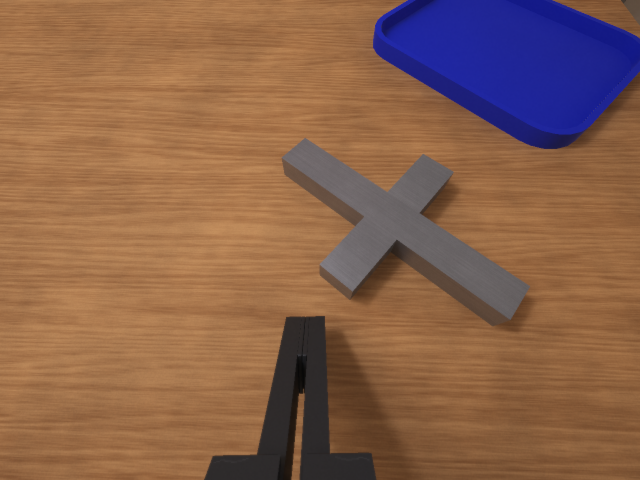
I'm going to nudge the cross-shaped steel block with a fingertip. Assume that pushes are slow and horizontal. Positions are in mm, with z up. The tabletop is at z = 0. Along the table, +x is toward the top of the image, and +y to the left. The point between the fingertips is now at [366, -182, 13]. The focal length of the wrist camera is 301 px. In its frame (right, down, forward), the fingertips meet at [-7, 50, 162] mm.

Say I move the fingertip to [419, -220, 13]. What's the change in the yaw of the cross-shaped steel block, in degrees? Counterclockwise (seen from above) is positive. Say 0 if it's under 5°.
0

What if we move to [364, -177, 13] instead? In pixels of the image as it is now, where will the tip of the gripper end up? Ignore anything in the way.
[295, 337]

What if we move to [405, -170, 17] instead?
[285, 262]

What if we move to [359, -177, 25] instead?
[292, 344]
